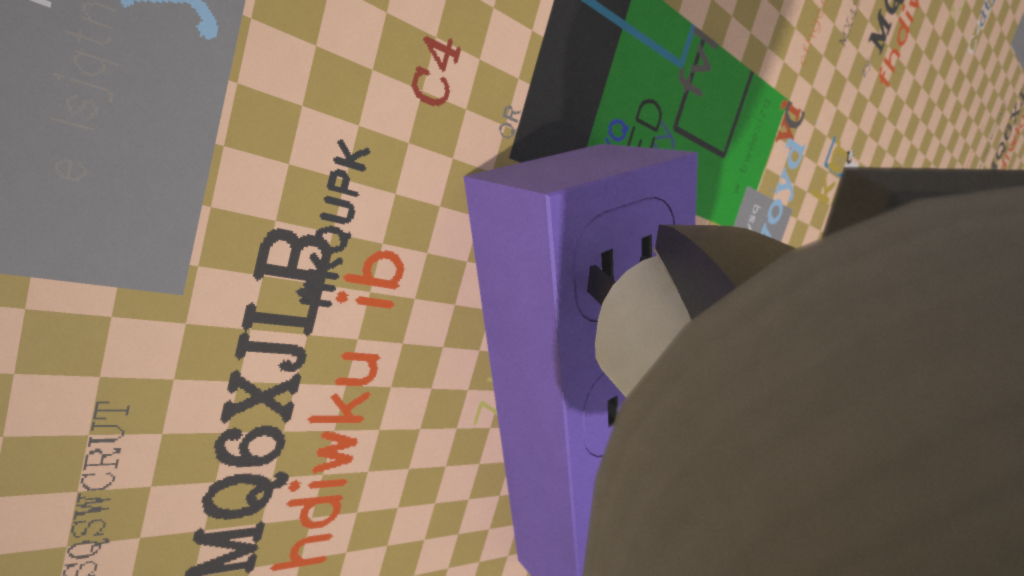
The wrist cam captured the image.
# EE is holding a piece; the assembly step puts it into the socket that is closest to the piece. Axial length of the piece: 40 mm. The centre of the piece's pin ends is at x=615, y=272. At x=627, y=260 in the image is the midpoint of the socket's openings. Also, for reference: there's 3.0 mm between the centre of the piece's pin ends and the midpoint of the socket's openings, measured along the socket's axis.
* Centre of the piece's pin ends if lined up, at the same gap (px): x=637, y=263
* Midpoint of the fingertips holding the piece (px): x=673, y=316
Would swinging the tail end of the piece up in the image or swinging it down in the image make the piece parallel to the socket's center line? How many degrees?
14 degrees up
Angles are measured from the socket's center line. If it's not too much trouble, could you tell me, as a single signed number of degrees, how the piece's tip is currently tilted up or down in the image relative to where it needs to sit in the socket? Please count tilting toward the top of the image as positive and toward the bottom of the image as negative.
+14°
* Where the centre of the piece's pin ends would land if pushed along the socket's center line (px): x=606, y=269
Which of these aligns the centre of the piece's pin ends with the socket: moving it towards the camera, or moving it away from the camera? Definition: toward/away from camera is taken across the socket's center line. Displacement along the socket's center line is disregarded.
Away
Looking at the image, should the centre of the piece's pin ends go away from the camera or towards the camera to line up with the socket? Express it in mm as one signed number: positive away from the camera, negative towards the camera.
6
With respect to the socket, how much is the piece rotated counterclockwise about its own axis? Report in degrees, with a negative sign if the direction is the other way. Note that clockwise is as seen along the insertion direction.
-4
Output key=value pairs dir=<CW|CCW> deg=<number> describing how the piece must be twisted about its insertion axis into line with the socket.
dir=CCW deg=4
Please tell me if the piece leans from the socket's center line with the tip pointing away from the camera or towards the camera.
Away
